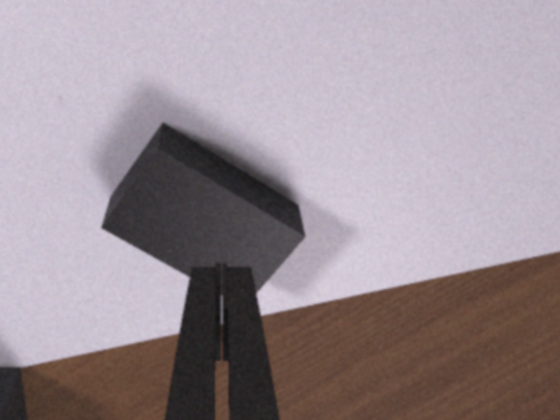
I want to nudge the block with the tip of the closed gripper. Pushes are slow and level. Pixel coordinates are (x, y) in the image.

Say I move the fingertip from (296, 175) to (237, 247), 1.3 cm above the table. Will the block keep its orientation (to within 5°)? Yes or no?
No
